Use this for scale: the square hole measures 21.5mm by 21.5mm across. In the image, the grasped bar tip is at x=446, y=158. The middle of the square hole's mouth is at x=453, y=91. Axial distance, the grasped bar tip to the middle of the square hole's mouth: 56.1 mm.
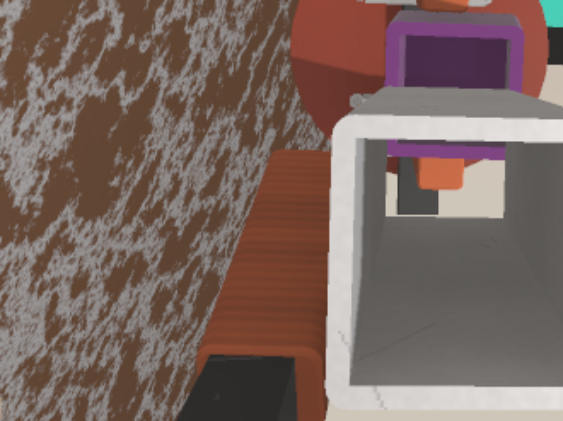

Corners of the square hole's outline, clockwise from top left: x=399, y=34, x=511, y=39, x=506, y=147, x=396, y=143
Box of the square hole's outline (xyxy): [396, 34, 511, 147]
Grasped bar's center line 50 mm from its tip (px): x=460, y=206
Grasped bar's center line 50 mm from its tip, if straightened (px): x=432, y=280
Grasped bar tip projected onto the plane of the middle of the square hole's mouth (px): x=453, y=91
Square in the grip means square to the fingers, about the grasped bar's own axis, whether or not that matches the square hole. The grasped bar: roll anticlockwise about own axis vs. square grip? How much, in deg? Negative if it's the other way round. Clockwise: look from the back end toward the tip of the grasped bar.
1
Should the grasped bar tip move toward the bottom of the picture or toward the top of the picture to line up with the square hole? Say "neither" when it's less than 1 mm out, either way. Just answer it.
neither
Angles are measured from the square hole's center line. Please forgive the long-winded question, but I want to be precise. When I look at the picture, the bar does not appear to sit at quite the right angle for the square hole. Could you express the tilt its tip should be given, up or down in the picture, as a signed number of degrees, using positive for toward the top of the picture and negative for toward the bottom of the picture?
+8°
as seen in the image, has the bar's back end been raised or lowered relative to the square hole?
it's been raised.
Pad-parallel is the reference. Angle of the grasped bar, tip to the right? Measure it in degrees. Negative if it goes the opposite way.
-3
